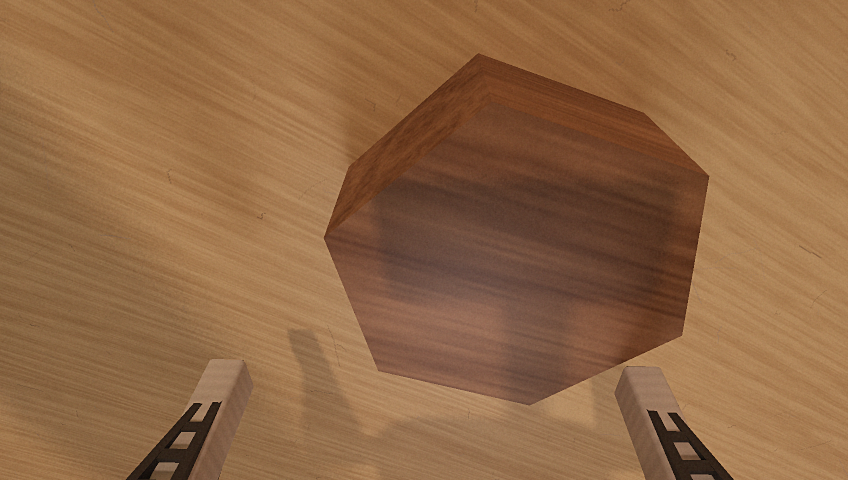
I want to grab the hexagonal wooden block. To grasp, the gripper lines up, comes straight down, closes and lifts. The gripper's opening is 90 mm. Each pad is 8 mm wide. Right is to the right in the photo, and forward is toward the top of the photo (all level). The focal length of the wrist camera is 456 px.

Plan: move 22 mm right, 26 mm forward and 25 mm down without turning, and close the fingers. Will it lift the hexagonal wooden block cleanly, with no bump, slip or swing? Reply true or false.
true

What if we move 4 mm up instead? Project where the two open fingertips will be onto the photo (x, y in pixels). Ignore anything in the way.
[242, 387] and [622, 394]

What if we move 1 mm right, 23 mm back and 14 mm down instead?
[287, 385] and [588, 390]

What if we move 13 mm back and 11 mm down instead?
[273, 372] and [593, 378]

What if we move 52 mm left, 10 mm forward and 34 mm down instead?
[108, 252] and [411, 256]

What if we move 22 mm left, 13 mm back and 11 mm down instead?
[197, 369] and [515, 375]
